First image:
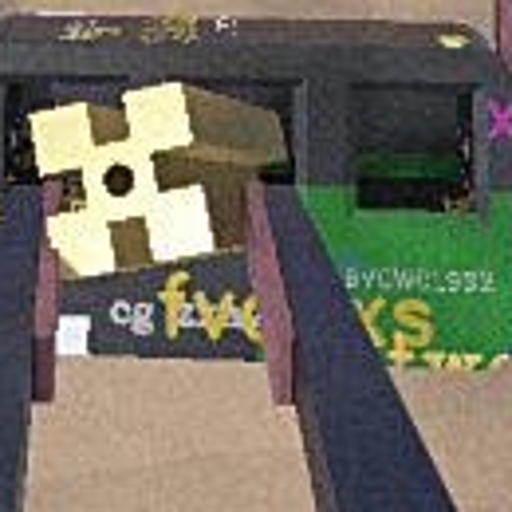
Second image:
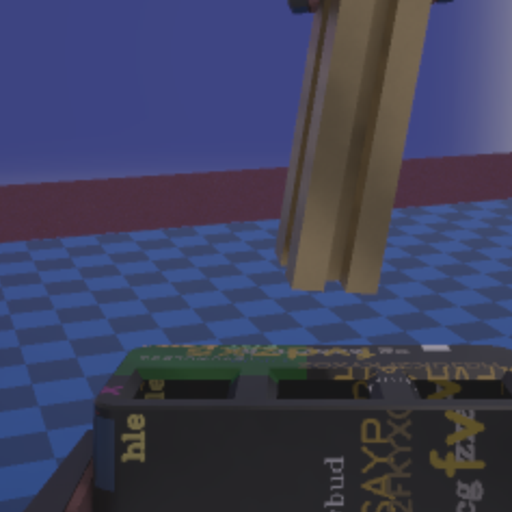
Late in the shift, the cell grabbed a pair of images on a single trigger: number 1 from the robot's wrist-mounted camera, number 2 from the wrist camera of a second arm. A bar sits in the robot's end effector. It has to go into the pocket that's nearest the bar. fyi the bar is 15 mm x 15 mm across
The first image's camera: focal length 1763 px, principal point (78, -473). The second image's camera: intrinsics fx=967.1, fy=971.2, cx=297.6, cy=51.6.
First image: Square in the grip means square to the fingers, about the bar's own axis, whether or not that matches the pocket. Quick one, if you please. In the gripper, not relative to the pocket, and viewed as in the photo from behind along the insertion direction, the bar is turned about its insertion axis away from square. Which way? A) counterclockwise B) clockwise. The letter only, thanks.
A

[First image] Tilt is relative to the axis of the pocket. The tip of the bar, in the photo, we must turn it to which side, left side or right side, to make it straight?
left

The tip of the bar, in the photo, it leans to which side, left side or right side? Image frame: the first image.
right

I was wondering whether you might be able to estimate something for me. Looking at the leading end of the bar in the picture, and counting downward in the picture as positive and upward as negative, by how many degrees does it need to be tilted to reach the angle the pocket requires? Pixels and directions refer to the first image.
-14°

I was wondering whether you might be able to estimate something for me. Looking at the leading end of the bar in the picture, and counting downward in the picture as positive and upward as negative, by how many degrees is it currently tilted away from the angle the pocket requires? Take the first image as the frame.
+14°

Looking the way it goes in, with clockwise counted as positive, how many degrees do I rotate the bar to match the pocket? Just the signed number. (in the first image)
+14

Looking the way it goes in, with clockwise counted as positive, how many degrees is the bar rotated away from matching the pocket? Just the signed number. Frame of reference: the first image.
-14
